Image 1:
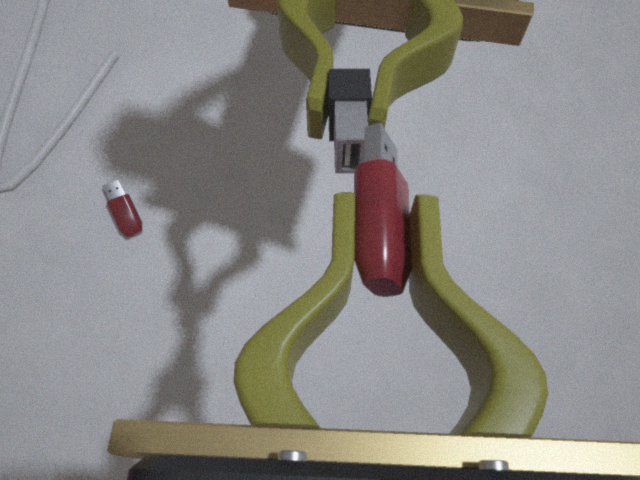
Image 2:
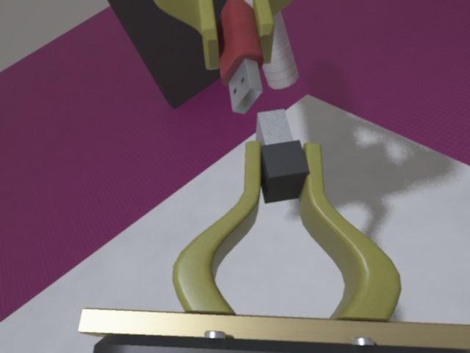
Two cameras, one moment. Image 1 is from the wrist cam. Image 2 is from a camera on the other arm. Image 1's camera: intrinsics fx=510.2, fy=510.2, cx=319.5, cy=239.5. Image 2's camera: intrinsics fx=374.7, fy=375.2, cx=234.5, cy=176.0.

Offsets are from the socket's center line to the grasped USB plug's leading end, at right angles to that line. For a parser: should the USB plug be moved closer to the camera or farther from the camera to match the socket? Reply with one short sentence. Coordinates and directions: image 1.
It should be moved farther from the camera.
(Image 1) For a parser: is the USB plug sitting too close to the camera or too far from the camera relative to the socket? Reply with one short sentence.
It is too close to the camera.
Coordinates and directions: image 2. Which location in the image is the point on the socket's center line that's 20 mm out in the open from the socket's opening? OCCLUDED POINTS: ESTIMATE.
(257,79)
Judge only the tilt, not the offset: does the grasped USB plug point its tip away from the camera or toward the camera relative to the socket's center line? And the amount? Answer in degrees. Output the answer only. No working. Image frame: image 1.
0°
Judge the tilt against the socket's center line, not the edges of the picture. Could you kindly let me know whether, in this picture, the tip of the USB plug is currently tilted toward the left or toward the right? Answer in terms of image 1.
The tip is tilted toward the right.
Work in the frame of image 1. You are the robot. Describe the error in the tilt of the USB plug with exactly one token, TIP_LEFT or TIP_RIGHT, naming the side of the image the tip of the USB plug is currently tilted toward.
TIP_RIGHT
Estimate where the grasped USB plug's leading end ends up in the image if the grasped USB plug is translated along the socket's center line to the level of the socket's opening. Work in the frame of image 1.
(380,131)
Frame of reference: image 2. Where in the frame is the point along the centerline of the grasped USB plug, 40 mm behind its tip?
(232,12)
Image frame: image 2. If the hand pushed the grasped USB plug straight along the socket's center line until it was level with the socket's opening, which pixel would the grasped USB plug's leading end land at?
(248,107)
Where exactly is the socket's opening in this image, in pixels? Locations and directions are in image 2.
(268,124)
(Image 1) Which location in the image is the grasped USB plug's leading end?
(381,138)
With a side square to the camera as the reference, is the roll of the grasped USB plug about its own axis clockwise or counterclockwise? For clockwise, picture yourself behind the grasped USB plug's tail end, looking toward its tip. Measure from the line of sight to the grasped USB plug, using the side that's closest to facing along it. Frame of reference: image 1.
Counterclockwise
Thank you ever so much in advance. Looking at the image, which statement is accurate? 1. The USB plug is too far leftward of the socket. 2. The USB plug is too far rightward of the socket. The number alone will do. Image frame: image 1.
2
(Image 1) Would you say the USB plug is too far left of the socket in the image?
No
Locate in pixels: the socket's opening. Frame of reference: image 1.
(351,157)
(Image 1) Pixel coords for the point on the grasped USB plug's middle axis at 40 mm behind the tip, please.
(383,283)
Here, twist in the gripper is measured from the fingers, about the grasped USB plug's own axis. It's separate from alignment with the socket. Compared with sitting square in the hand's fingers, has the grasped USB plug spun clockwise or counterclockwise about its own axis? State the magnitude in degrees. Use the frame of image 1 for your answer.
Counterclockwise, 27°
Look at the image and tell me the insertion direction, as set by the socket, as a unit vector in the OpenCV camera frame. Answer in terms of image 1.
[-0.01, -0.89, 0.46]
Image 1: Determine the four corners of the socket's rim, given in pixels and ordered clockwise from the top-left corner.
(343,143), (361,143), (358,170), (341,170)
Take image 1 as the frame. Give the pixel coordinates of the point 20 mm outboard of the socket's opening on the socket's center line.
(353,220)
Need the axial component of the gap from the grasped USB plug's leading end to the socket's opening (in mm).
2 mm
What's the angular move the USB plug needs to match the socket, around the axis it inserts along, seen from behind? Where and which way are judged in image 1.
27 degrees clockwise
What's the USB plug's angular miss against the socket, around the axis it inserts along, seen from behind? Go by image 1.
27 degrees counterclockwise
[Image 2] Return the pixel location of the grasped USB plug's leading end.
(247,101)
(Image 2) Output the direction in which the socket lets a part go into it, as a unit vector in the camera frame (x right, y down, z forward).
[0.17, 0.88, -0.44]
